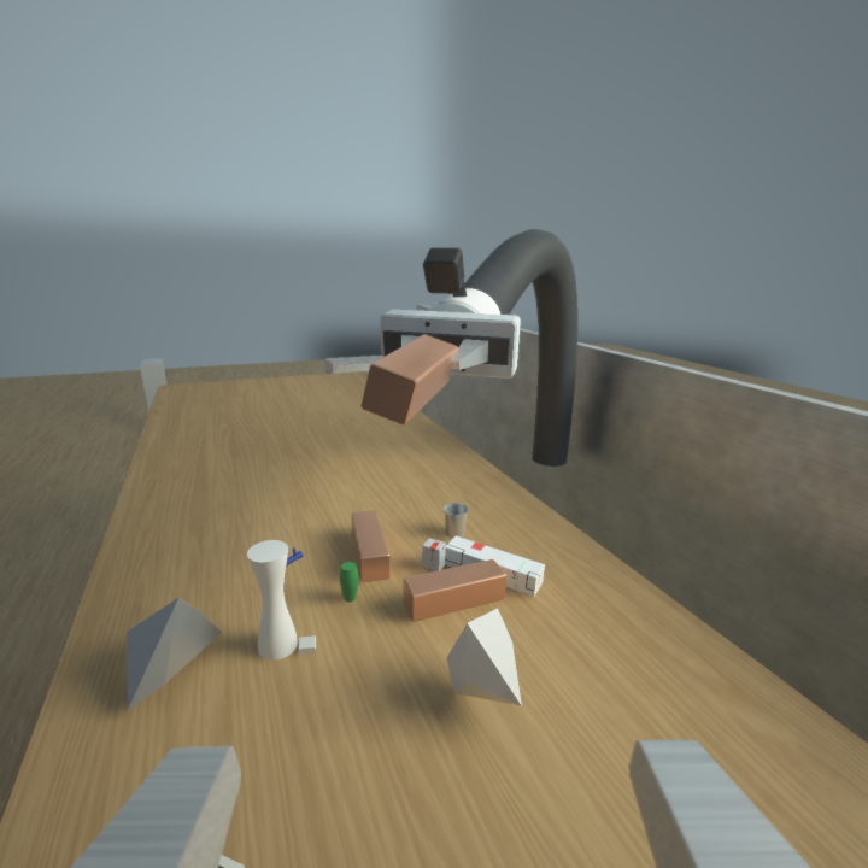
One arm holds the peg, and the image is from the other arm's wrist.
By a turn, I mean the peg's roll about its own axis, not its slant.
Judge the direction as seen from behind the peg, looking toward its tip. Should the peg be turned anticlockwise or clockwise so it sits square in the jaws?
clockwise
